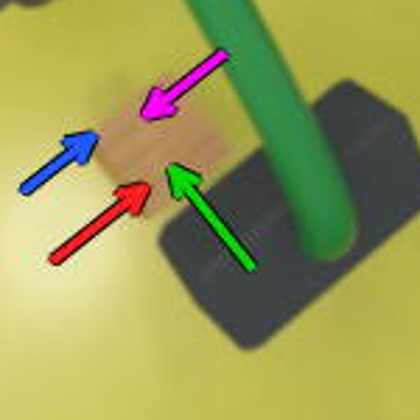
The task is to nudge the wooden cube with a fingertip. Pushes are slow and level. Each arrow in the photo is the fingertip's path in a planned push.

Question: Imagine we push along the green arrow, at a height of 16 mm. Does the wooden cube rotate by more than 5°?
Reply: No
